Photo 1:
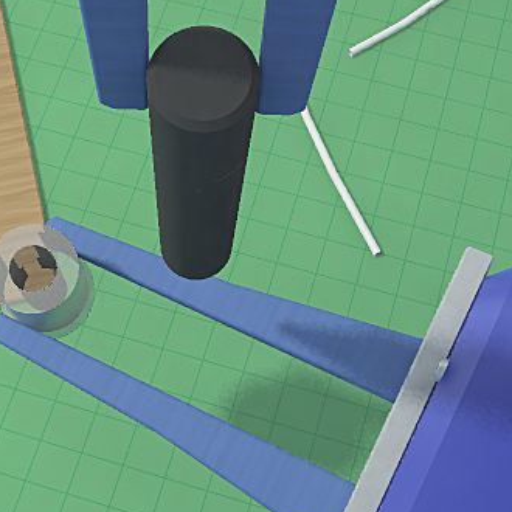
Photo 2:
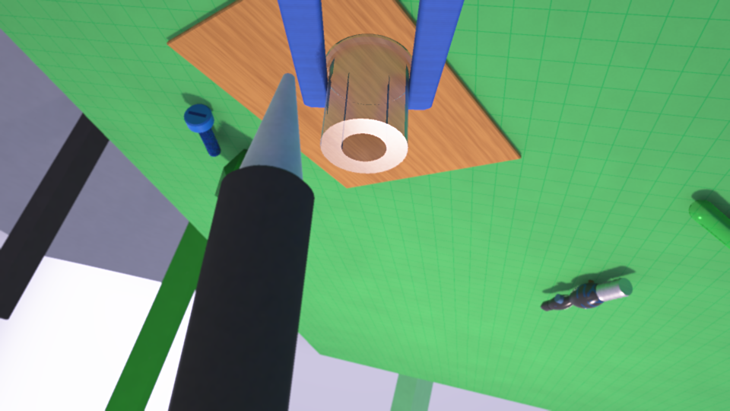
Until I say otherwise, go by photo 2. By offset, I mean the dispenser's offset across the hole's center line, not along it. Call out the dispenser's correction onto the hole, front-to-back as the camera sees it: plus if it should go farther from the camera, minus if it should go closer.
+30.3 mm

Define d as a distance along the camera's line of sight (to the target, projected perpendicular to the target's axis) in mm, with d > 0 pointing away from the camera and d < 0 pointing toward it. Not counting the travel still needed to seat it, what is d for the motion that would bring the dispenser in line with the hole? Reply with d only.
30.3

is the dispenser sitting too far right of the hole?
no

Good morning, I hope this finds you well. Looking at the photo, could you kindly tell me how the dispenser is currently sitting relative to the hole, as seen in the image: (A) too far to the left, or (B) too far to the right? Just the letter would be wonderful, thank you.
A
